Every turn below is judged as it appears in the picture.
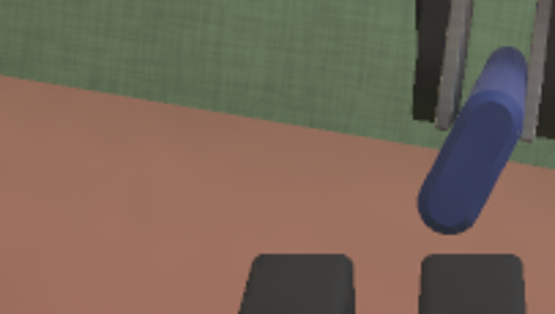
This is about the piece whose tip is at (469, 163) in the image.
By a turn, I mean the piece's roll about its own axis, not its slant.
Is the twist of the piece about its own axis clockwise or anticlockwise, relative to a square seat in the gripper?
Clockwise

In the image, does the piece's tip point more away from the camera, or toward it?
Toward
